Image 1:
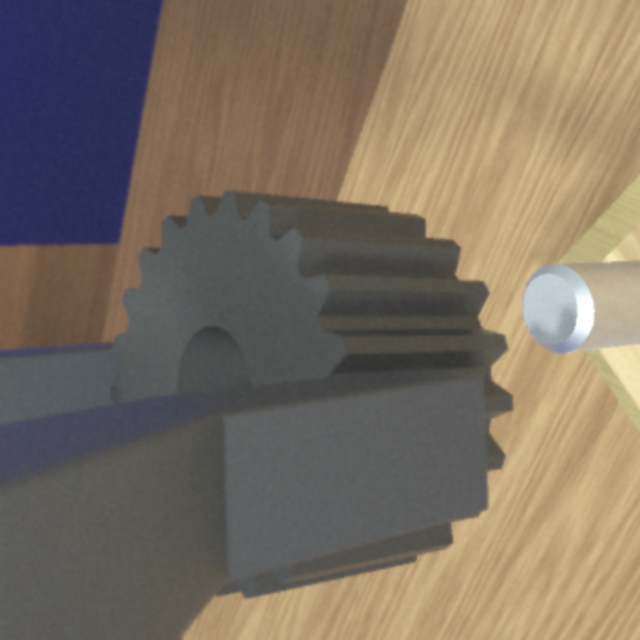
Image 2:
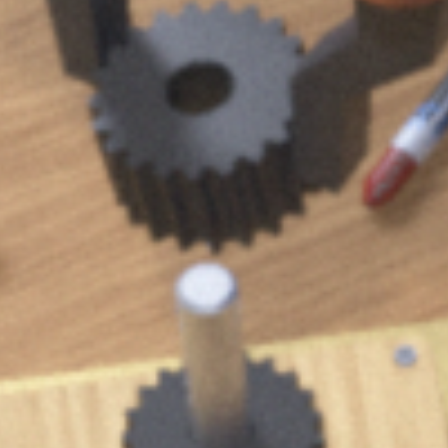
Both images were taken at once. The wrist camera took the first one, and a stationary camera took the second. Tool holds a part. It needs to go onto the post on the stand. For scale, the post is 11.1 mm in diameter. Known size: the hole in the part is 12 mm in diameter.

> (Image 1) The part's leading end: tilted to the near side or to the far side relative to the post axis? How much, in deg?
Far side, 5°
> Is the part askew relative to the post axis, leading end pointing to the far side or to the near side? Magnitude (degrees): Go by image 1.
Far side, 5°
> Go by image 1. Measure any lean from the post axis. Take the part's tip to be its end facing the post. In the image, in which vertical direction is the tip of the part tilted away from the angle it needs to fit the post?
Down
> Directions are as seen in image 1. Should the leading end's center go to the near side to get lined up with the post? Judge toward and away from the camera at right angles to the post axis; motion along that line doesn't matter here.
Yes
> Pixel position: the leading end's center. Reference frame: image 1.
(368, 380)
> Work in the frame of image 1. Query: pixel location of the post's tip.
(549, 308)
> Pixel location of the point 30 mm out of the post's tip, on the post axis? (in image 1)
(362, 323)
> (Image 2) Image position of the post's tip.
(206, 285)
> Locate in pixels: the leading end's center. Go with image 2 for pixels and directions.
(221, 164)
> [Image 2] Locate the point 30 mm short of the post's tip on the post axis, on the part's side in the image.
(194, 180)
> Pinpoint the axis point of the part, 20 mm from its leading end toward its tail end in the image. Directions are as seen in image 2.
(201, 91)
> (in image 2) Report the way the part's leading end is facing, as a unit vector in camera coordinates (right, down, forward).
[0.13, 0.59, 0.80]
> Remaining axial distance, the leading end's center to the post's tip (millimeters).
28.2 mm
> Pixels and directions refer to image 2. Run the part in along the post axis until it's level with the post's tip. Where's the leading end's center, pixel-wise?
(231, 263)
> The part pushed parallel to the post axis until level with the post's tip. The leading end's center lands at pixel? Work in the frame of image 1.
(543, 359)
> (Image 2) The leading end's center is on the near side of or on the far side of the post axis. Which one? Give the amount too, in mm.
Far side, 4.3 mm
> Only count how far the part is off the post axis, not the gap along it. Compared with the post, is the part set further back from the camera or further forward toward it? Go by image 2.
Further back
